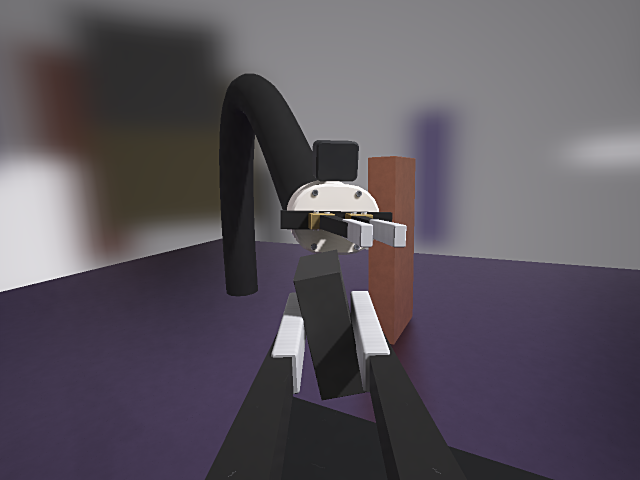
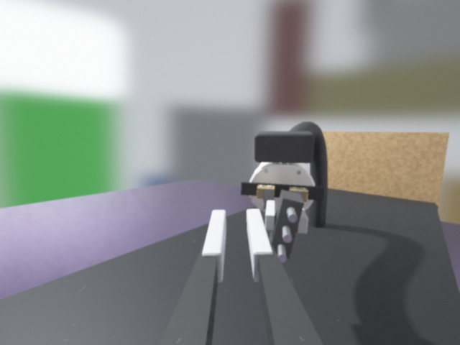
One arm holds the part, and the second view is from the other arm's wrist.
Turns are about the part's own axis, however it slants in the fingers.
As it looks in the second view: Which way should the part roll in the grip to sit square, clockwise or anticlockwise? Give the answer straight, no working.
Anticlockwise

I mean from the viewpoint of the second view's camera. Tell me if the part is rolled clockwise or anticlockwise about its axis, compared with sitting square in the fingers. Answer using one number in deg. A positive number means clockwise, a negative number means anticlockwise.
10

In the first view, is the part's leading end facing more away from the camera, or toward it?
Away

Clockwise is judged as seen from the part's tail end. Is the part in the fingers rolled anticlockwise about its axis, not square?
Yes

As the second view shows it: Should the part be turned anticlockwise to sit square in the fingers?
Yes

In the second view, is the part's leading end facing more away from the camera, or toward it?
Toward
